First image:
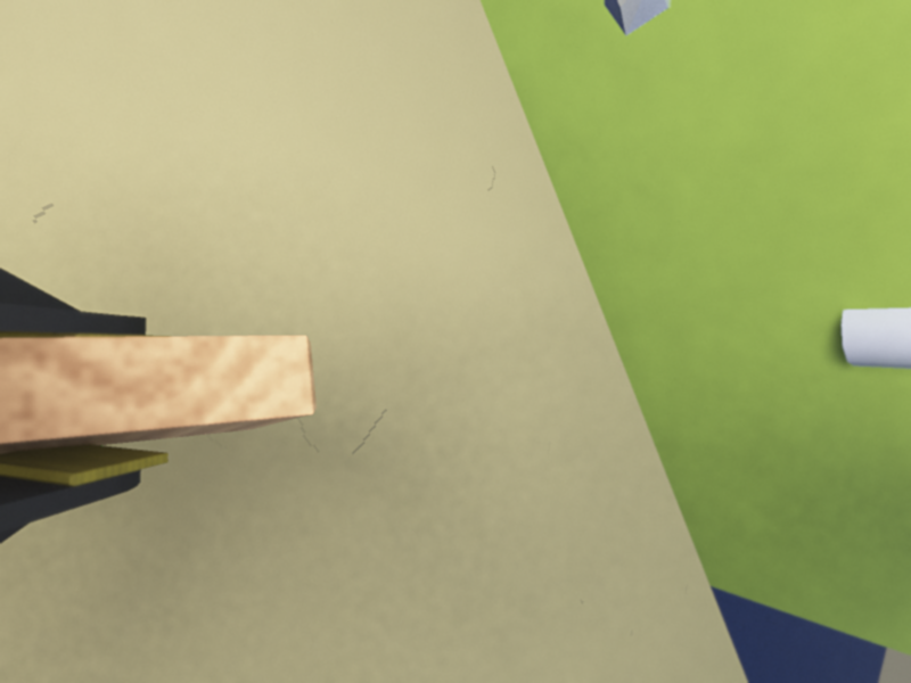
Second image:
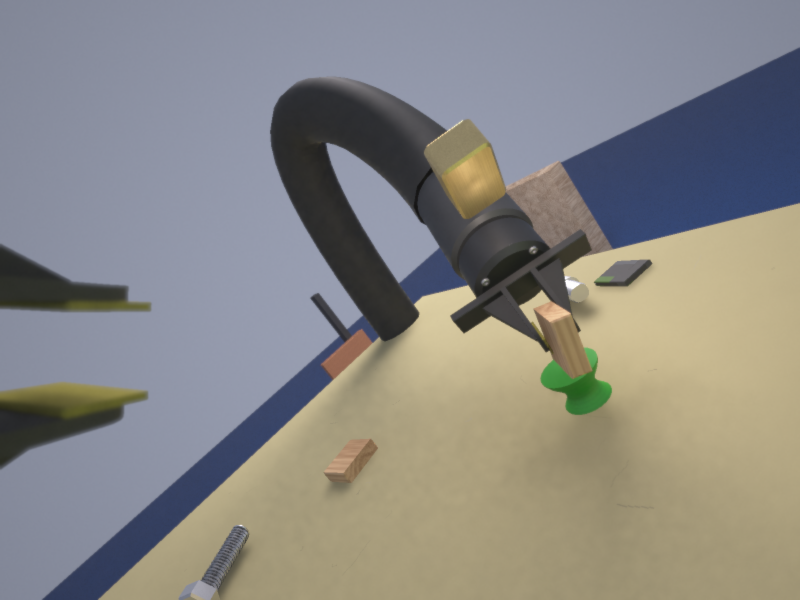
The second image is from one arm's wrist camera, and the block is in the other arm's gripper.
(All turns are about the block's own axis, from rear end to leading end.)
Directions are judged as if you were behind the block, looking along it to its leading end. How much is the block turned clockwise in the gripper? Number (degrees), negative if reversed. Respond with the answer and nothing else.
-12

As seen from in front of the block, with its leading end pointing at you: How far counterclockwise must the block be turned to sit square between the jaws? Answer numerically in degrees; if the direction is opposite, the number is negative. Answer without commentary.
12
